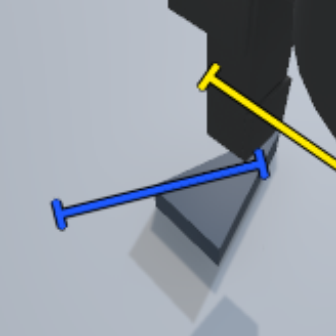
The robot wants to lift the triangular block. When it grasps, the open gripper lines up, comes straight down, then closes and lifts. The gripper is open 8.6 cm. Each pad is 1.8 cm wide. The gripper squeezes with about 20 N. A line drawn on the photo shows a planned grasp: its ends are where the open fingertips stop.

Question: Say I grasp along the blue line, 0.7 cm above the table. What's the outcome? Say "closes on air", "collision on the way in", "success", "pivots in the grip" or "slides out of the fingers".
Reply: collision on the way in
